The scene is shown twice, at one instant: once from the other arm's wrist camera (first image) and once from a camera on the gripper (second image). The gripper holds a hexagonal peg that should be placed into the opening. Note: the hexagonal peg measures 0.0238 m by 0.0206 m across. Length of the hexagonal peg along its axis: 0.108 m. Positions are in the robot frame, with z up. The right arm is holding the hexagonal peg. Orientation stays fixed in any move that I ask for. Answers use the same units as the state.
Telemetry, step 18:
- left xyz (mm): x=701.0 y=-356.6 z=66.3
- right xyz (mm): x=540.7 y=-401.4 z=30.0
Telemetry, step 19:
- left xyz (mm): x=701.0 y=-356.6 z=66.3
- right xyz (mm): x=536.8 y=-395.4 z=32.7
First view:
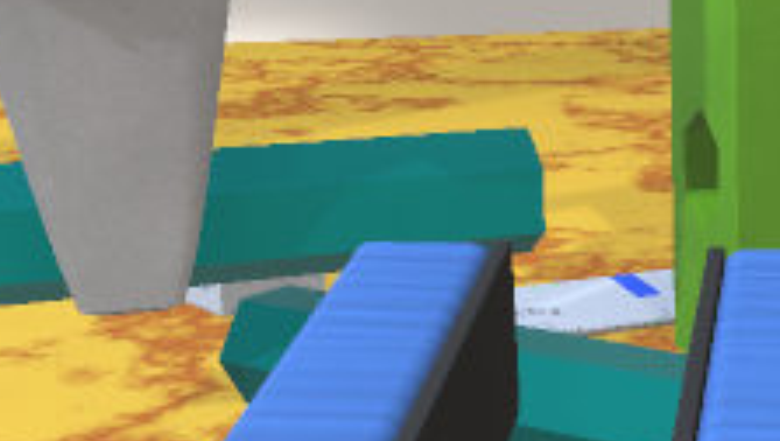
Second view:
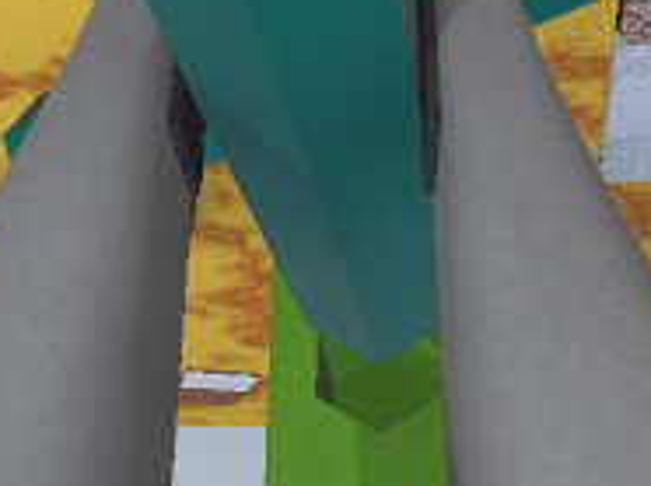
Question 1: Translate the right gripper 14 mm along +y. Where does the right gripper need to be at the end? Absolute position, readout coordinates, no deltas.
x=536.8 y=-381.4 z=32.7
